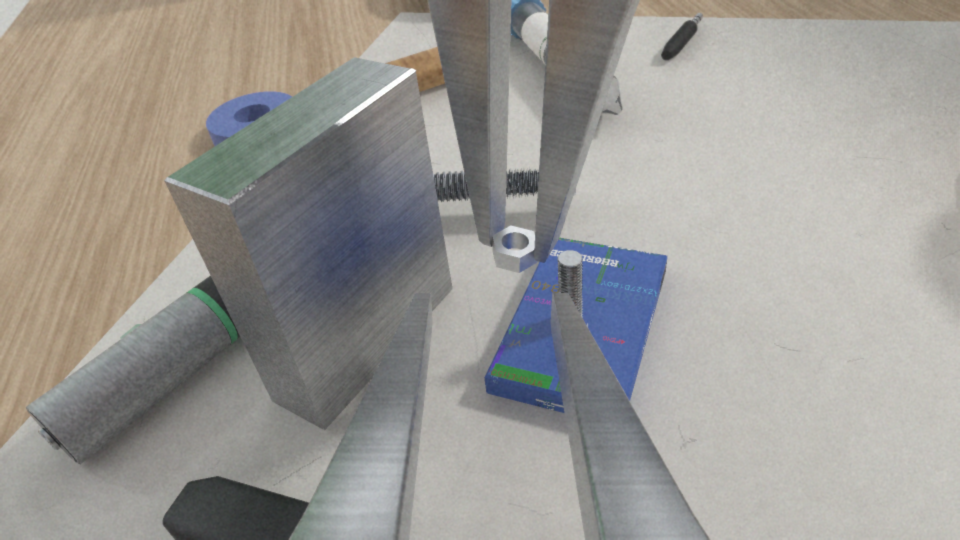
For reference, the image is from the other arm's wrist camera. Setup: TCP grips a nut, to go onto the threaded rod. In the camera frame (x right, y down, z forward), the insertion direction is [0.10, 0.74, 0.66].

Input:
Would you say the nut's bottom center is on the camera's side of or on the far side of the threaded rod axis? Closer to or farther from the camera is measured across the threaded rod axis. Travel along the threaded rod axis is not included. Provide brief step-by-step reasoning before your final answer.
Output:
Bottom at (514, 257), threaded rod at (569, 257)
Gap along the axis ≈ 2.5 mm
Pushed straight on, it lands at (515, 265)
Its miss has a component of 5.1 px towards the camera
Scale that way ≈ 2.81 px/mm
Offset = 5.1 / 2.81 = 1.8 mm
So: Camera's side

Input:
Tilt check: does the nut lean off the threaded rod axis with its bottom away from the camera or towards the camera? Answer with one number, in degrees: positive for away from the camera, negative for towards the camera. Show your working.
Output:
If it were straight, the nut would be seen about 49° from end-on
It's seen about 47° from end-on
Its top leans 49 - 47 = 2° towards the camera, so its bottom points away from the camera
So: 2

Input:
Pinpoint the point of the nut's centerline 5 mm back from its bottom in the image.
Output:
(515, 241)

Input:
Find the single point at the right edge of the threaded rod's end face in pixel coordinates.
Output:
(582, 257)

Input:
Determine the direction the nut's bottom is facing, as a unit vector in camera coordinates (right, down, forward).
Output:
[0.01, 0.72, 0.70]

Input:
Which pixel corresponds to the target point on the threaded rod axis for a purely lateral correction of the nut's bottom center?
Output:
(569, 249)

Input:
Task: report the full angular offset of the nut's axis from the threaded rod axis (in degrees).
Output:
6°
